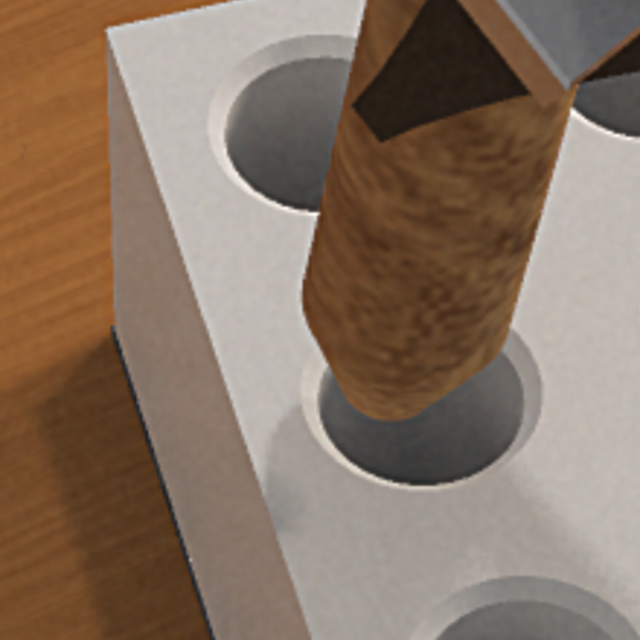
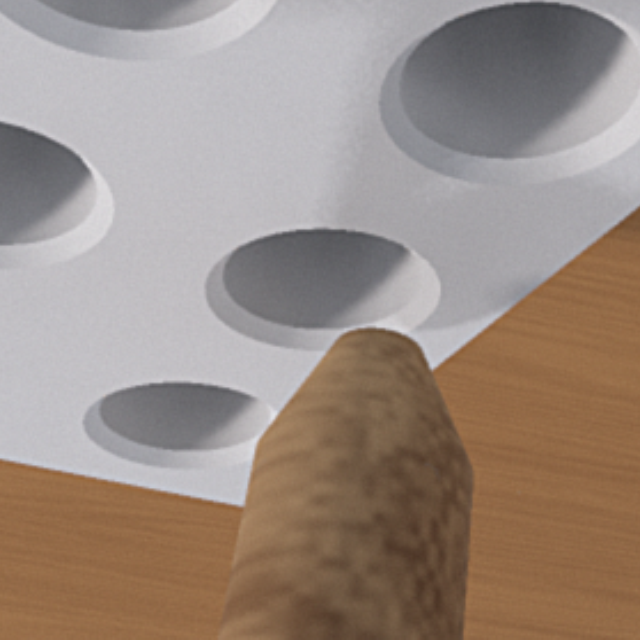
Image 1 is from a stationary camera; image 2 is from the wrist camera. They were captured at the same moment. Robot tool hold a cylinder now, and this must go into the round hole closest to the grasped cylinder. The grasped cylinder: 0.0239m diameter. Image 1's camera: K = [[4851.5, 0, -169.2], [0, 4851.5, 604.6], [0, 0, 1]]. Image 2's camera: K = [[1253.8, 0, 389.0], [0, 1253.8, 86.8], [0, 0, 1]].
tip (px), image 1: [386, 385]
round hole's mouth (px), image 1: [421, 391]
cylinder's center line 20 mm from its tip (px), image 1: [414, 273]
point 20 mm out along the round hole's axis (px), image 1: [427, 288]
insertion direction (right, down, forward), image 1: [0.07, 0.55, 0.84]
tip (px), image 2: [379, 352]
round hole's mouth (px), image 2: [323, 294]
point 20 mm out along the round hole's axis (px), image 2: [321, 452]
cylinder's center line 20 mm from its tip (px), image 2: [357, 517]
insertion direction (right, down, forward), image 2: [-0.02, -0.76, 0.64]
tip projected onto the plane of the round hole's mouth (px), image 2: [377, 292]
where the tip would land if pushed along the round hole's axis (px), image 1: [384, 425]
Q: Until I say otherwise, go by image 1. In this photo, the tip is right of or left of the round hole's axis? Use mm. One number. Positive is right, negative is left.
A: -4.1
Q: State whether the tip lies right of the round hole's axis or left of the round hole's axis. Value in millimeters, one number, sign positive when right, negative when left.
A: -4.1
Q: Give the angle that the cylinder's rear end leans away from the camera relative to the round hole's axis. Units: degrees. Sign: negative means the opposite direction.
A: +4
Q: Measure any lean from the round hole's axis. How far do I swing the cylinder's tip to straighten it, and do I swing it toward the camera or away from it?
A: 4°, away from the camera
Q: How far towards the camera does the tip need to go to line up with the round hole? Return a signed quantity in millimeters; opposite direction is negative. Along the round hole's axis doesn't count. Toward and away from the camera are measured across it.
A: -5.1
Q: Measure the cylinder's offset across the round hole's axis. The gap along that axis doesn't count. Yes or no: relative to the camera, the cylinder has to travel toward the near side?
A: No
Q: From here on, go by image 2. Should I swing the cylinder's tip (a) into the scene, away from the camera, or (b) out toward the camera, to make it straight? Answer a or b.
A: b
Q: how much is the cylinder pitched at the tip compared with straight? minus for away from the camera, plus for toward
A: -3°
